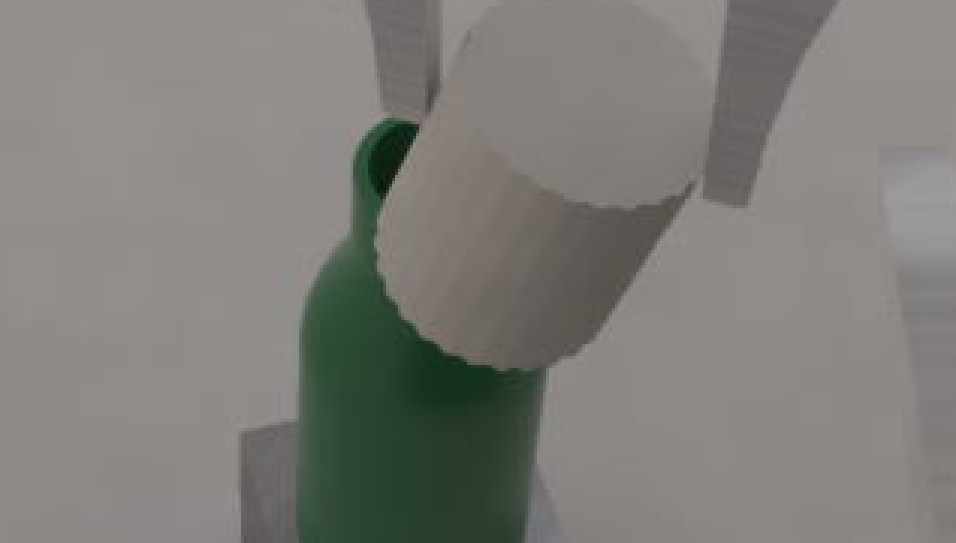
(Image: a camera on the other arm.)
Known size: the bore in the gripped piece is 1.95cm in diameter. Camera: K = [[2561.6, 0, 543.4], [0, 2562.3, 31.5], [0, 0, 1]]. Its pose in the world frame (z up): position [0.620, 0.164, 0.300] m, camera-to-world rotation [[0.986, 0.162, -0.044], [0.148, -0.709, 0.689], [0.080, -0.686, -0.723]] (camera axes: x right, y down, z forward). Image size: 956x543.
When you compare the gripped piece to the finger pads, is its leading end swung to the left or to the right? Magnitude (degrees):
left, 16°

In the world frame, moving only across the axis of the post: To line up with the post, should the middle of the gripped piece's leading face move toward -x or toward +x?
-x
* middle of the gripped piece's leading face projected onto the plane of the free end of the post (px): (493, 281)

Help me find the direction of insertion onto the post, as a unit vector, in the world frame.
[0.00, 0.00, -1.00]
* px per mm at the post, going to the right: 9.5
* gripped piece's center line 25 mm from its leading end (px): (575, 121)

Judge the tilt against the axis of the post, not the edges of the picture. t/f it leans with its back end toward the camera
true
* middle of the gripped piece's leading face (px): (495, 260)
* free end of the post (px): (438, 168)
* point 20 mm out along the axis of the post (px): (448, 38)

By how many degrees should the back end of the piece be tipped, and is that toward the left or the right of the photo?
14°, toward the left.
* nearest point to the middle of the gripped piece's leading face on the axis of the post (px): (440, 147)
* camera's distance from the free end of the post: 27.2 cm

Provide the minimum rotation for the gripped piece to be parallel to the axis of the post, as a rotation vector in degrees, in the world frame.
[-3, -14, 0]

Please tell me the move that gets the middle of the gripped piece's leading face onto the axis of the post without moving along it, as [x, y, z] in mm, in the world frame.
[-8.1, 13.6, 0.0]
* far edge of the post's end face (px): (445, 104)
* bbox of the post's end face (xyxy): [353, 104, 523, 234]
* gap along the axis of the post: 3.4 mm
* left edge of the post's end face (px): (352, 160)
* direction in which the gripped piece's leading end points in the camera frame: [-0.31, 0.59, 0.75]

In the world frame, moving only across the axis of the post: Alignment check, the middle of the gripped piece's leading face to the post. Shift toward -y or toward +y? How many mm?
+y, 13.6 mm

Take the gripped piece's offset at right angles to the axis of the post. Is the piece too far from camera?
No

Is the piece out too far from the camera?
No
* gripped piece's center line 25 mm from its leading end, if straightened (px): (513, 95)
